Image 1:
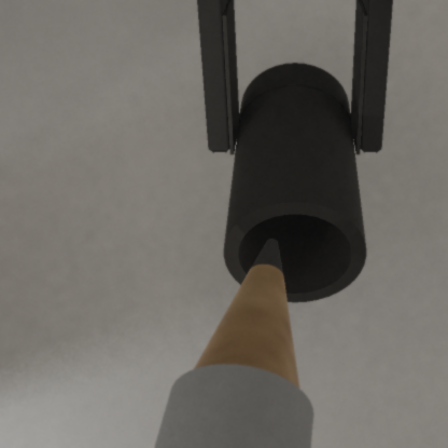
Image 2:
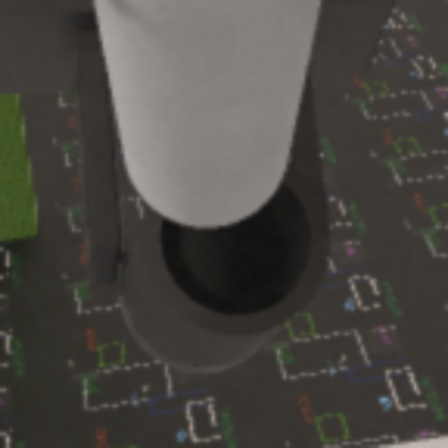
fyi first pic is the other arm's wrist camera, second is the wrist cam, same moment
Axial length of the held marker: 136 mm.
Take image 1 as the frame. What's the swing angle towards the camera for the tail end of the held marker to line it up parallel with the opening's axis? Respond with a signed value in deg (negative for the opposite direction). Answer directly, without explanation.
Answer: 0
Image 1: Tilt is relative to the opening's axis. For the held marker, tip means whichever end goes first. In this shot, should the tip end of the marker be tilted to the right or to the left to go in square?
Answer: It should be tilted to the left.
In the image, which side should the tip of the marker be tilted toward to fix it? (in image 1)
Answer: Left
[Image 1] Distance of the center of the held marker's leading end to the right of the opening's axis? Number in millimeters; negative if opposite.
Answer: -3.6
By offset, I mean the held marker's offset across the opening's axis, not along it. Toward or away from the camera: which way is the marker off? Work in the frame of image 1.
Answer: Toward the camera
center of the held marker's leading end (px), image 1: (272,242)
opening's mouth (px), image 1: (295,256)
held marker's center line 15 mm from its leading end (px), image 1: (257,320)
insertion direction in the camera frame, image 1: [0.00, -0.63, 0.78]
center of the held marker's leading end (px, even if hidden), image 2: (205,195)
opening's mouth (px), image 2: (236,238)
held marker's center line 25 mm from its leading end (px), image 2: (206,150)
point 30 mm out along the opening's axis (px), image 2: (270,188)
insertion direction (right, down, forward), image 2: [-0.11, 0.30, 0.95]
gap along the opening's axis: 2.0 mm
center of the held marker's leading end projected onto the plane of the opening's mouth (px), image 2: (204,198)
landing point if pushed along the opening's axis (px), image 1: (272,233)
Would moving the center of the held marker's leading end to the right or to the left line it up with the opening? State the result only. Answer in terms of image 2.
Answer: right
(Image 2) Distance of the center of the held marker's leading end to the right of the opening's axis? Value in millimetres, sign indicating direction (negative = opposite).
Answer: -3.9
